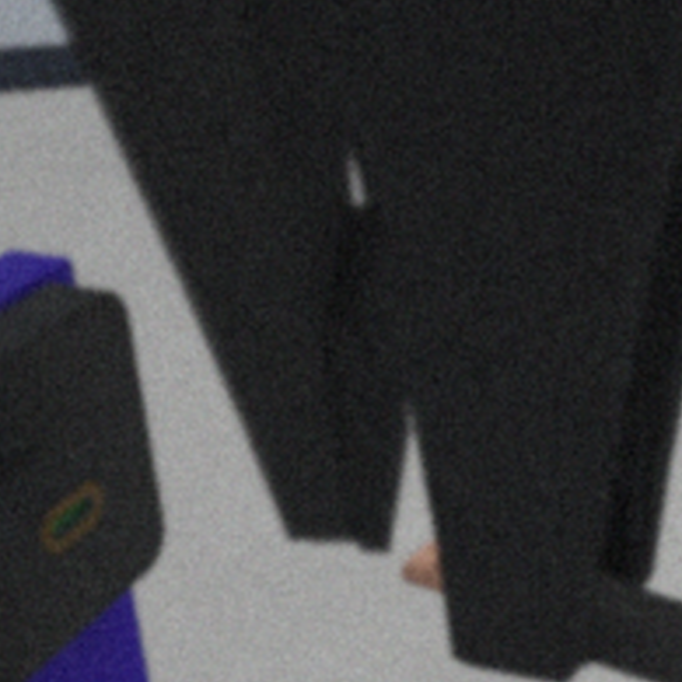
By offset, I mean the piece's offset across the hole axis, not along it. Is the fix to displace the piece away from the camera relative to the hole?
No
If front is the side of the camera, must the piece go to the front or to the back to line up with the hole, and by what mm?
To the front, 3 mm.
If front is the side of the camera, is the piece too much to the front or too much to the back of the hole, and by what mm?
Too much to the back, 3 mm.
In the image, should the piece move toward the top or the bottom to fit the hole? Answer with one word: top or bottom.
bottom
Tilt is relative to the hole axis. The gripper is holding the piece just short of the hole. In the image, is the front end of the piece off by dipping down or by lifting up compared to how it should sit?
up
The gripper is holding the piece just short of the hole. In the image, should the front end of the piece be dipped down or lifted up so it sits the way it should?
down
